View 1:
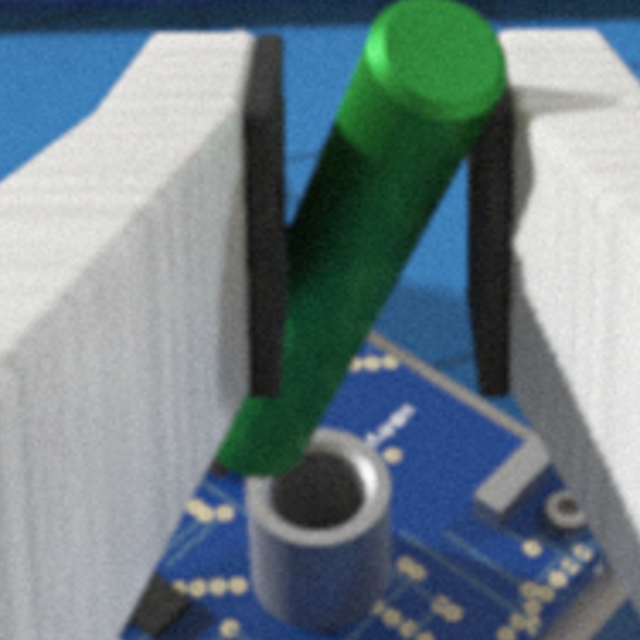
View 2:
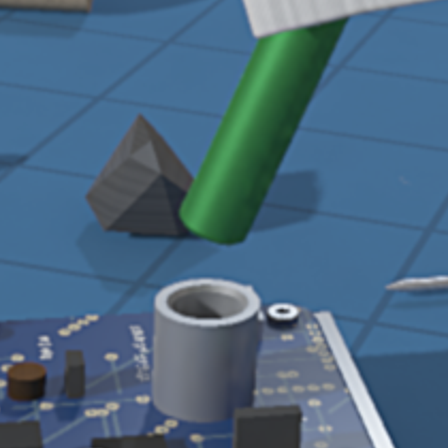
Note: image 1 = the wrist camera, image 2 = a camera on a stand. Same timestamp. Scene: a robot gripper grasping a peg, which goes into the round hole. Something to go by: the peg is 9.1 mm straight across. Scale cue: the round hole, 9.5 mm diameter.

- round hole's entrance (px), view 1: [318, 485]
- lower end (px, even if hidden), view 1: [256, 433]
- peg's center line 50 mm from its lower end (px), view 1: [391, 154]
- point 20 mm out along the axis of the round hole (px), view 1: [313, 345]
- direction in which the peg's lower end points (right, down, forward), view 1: [-0.22, 0.50, 0.84]
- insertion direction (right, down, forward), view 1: [0.01, 0.73, 0.68]
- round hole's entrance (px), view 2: [207, 301]
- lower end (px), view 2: [210, 229]
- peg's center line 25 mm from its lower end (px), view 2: [290, 58]
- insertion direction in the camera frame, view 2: [-0.08, 0.95, 0.29]
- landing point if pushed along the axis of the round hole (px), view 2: [207, 325]
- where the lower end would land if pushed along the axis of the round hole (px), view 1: [262, 524]

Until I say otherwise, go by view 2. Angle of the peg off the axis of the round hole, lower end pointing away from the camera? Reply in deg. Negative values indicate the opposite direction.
0

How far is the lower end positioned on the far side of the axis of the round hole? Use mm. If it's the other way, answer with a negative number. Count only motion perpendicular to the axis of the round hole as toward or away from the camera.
-7

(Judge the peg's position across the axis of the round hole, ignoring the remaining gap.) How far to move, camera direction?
7 mm away from the camera.

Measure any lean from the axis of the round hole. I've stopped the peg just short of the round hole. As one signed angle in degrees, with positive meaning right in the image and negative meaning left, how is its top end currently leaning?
21°

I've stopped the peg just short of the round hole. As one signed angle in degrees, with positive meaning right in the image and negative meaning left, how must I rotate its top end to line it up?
-21°

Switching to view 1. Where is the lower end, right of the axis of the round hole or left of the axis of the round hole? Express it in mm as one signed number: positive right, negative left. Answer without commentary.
-5
